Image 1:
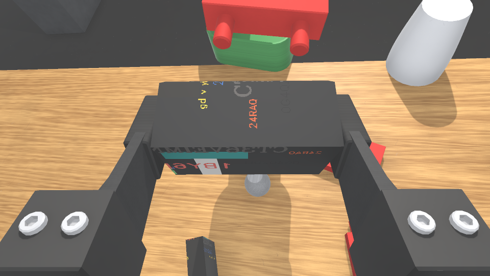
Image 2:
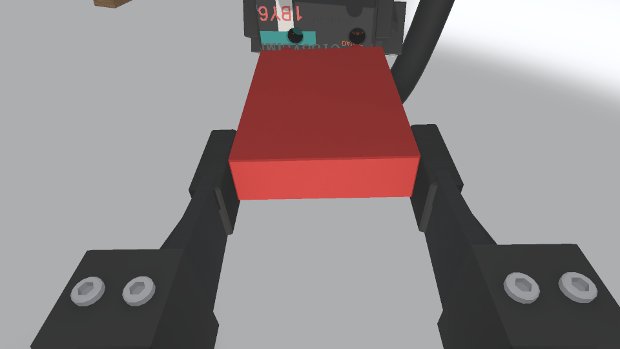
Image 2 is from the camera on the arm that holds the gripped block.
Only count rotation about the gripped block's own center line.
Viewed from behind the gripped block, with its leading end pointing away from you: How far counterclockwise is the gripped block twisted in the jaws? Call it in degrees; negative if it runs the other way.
0
